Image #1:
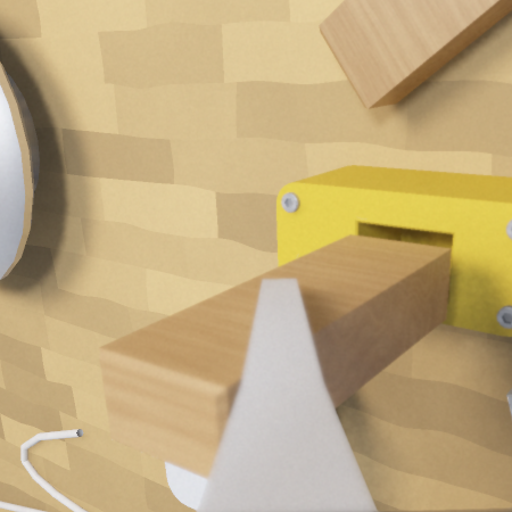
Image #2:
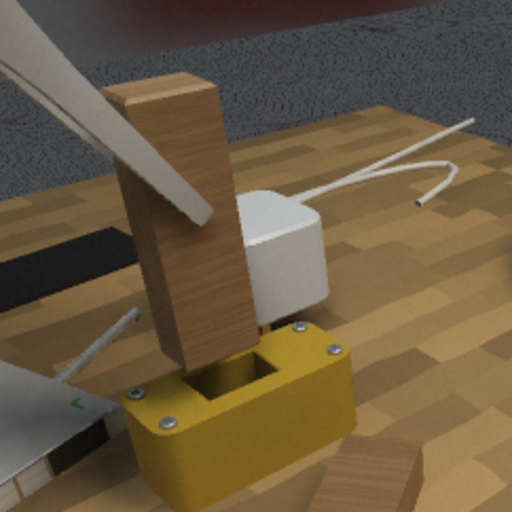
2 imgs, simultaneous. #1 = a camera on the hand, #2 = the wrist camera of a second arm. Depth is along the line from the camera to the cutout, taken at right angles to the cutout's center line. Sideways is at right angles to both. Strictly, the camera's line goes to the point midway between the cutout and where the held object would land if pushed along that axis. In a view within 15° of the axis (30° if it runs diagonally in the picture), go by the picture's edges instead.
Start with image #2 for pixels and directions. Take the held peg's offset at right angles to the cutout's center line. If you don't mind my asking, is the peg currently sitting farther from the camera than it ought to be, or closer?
closer
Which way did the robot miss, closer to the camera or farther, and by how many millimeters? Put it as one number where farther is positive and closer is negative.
-3 mm
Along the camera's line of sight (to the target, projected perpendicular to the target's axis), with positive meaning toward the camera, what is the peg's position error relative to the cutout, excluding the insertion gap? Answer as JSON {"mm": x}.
{"mm": 3}
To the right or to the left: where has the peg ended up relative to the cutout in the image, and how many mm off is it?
To the left, 4 mm
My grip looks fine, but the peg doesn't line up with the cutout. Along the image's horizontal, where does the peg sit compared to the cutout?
To the left of it.
